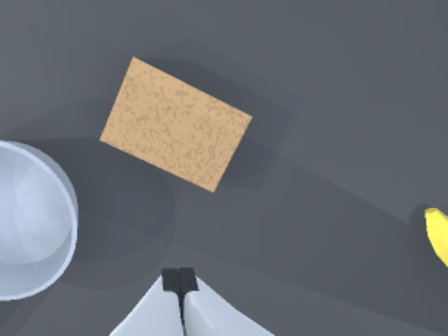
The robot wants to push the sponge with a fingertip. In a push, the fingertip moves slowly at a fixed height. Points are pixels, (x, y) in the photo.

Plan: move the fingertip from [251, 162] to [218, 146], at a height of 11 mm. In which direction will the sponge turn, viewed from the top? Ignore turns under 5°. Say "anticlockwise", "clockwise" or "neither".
neither
